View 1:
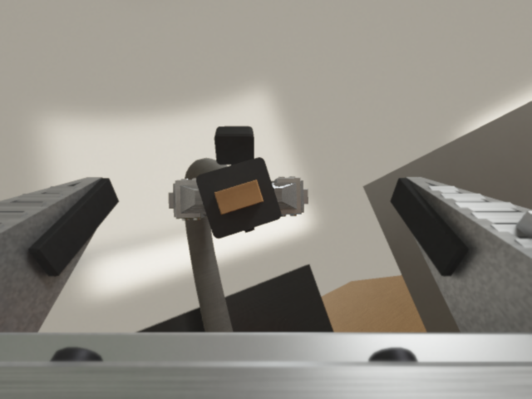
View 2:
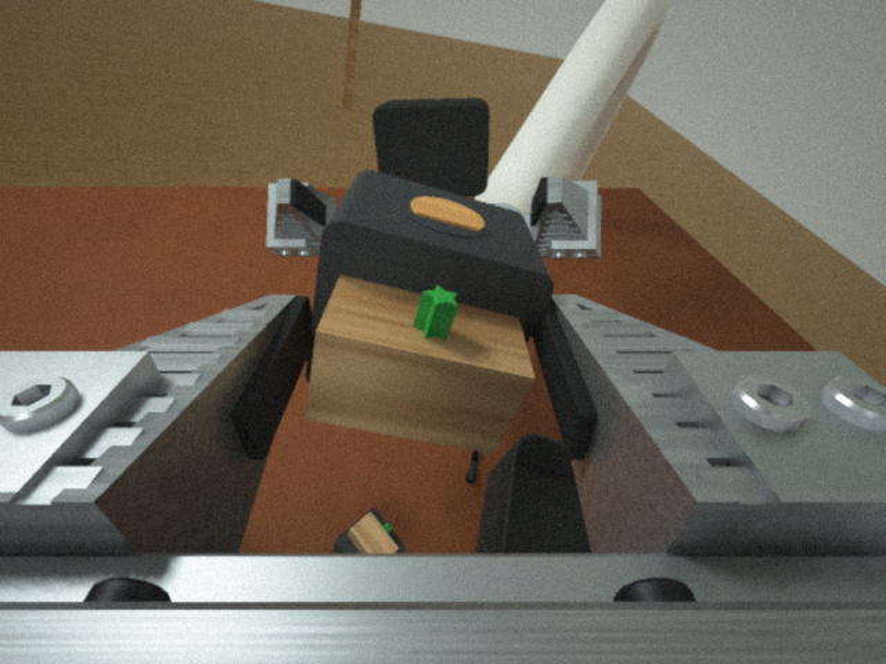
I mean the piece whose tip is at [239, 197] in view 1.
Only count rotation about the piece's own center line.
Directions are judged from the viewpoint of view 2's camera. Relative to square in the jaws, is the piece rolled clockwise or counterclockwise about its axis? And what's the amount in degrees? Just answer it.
16° clockwise

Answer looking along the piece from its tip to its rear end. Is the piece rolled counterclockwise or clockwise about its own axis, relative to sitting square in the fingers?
Counterclockwise

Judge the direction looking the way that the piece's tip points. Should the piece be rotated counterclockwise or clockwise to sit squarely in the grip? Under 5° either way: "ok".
Counterclockwise
